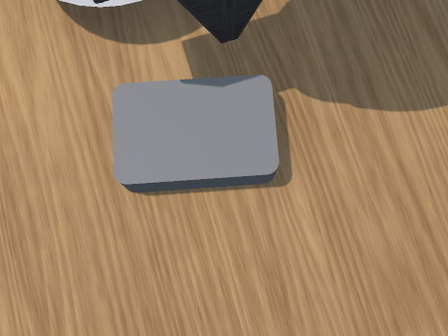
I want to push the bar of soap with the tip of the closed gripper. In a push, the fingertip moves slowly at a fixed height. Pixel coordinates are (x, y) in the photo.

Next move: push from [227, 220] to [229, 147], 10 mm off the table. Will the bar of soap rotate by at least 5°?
Yes.
